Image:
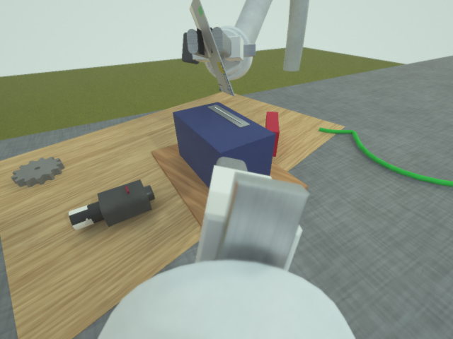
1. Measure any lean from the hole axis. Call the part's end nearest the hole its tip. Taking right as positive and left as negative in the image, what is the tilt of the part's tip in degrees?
21°

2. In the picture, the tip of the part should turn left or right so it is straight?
left

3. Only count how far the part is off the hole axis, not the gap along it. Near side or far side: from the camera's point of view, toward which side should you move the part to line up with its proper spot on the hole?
Near side

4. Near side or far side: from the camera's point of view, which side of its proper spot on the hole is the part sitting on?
Far side

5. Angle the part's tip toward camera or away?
away

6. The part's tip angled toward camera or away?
toward

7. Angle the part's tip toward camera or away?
away
